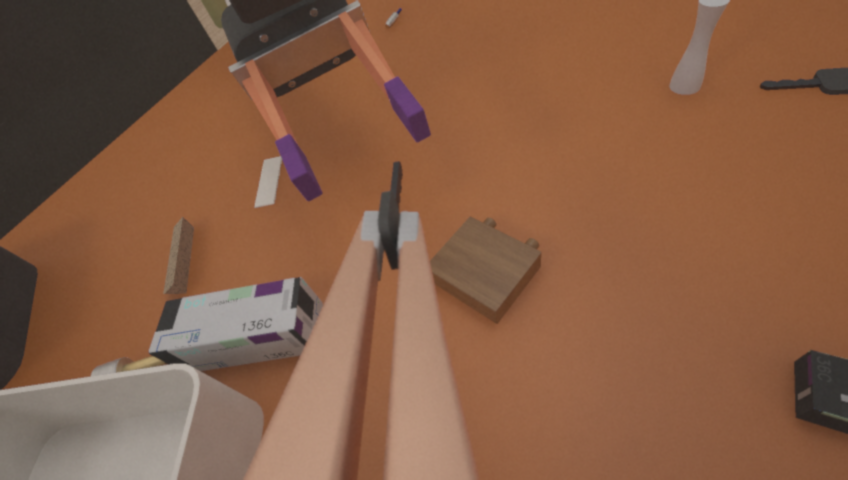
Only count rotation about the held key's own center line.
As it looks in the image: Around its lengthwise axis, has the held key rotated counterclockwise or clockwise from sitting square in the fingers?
Counterclockwise
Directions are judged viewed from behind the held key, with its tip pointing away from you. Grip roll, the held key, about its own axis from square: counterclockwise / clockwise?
Counterclockwise
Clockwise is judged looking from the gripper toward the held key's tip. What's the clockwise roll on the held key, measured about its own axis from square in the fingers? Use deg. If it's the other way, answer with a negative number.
-12
